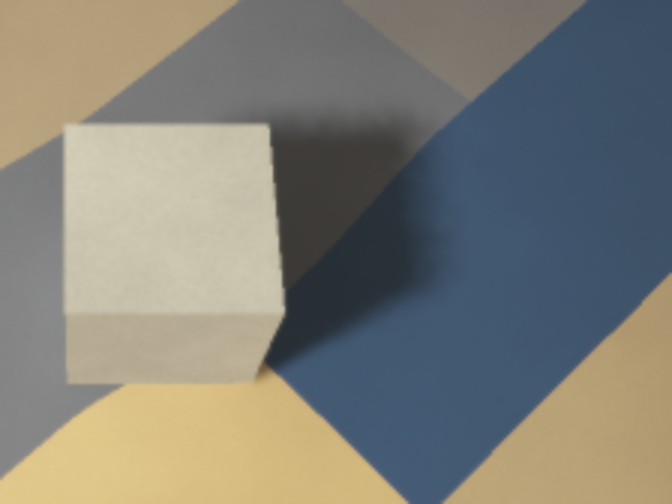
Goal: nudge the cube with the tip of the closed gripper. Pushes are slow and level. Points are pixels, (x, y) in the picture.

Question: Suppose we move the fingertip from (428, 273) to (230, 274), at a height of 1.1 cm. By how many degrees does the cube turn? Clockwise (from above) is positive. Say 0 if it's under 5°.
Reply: 0
